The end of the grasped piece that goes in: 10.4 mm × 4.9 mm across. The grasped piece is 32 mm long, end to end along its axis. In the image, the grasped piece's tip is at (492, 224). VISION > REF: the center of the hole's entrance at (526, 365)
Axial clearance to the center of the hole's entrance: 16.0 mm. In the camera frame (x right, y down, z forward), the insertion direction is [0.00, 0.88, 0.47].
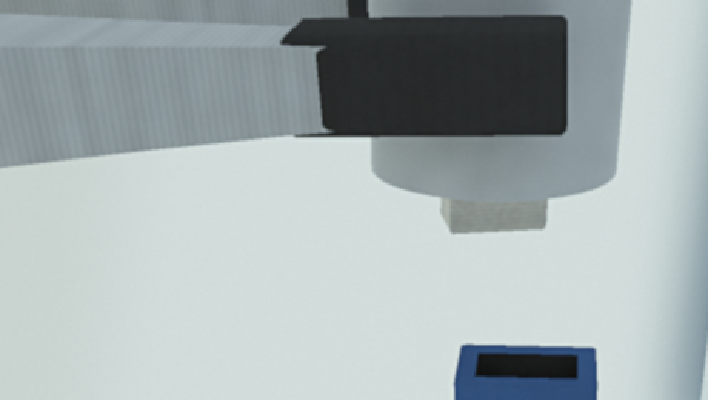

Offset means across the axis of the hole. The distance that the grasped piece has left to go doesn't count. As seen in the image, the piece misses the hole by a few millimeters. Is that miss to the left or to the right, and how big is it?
To the left, 3.7 mm
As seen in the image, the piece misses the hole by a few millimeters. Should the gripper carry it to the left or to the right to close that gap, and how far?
To the right, 3.7 mm
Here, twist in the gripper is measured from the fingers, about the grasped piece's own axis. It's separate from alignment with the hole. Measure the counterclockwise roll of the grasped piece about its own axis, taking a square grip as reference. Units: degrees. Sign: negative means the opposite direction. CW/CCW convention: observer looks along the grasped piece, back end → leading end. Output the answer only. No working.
17
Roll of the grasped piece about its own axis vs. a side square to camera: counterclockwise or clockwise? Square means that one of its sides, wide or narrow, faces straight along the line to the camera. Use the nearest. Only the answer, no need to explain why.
Counterclockwise
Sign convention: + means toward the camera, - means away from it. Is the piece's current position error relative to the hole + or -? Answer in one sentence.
The error is -.
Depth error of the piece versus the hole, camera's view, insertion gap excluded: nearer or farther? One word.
farther
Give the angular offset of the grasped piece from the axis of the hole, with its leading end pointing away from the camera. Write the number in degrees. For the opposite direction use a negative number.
0
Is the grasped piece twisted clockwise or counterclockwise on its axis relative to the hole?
Counterclockwise
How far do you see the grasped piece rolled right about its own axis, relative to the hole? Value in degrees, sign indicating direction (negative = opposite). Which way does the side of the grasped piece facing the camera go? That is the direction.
17
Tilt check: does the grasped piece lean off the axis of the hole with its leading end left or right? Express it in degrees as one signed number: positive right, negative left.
-2
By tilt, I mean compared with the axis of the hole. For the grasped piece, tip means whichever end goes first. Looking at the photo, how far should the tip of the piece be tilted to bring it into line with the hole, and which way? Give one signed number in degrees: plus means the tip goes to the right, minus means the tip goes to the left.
2°
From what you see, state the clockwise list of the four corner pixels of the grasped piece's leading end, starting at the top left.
(443, 218), (531, 214), (543, 229), (451, 234)
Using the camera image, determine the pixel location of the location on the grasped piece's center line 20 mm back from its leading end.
(500, 33)
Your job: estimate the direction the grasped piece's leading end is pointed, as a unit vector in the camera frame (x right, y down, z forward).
[-0.04, 0.88, 0.47]
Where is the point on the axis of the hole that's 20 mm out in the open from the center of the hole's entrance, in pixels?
(528, 194)
